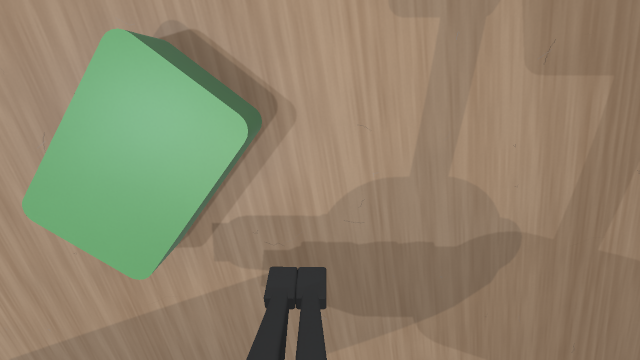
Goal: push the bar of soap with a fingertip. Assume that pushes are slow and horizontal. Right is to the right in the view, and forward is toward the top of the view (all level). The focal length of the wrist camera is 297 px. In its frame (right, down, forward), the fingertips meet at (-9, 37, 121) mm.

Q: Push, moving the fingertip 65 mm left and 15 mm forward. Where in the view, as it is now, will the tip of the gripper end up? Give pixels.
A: (131, 238)

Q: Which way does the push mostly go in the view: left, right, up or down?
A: left

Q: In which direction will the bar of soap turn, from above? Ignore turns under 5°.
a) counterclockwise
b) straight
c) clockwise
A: c

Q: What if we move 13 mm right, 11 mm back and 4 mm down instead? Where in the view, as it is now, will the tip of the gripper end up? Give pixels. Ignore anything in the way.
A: (329, 287)

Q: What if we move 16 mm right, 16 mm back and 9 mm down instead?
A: (336, 289)
